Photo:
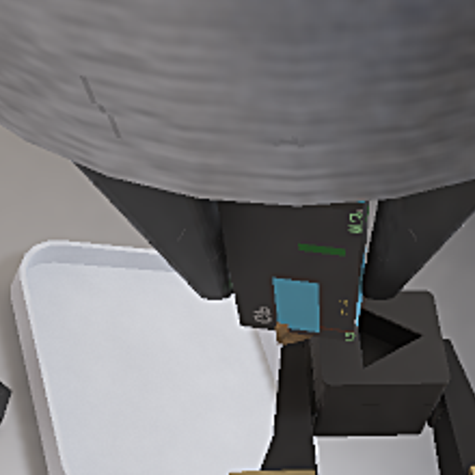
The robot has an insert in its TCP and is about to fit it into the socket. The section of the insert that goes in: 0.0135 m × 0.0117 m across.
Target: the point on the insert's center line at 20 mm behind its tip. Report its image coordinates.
[299, 273]

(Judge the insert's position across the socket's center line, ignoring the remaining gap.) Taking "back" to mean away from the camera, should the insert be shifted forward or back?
back

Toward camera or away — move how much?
4.4 mm away from the camera.

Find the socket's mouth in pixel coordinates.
[380, 335]

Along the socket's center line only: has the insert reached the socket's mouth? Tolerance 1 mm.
Yes

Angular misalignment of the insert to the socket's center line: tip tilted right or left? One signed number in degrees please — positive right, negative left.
6

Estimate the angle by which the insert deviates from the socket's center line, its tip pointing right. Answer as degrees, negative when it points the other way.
6

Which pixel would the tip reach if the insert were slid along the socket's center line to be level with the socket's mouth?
[302, 333]

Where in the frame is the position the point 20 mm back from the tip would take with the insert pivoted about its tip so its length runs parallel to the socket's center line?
[313, 270]

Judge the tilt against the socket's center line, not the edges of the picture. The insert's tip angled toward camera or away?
away

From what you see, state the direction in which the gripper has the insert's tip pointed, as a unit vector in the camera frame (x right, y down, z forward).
[0.04, 0.45, 0.89]

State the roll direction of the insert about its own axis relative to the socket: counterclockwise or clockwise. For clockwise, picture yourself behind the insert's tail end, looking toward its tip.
Clockwise

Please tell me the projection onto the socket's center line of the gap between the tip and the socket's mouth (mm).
0.5 mm
